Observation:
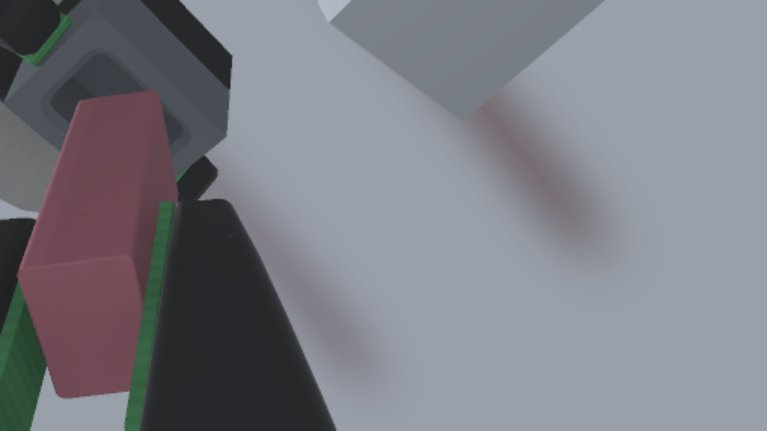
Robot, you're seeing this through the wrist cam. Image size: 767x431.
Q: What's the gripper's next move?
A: Swing the held block's rear end 8.2 degrees further from the camera, pivoting on its tip. Roll it 34.9 degrees anticlockwise, as seen from its rear end. Move the held block 2.9 mm to the left and 2.8 mm further from the camera. Then slide it straight in.

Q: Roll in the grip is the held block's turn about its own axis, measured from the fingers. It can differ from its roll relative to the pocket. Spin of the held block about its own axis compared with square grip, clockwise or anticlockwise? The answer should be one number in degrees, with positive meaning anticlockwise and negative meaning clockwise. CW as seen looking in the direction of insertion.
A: 0.2
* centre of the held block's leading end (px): (129, 150)
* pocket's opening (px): (116, 120)
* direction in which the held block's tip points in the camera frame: [-0.04, -0.59, 0.81]
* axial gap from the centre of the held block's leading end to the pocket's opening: 11.8 mm
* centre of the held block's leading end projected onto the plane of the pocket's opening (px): (138, 109)
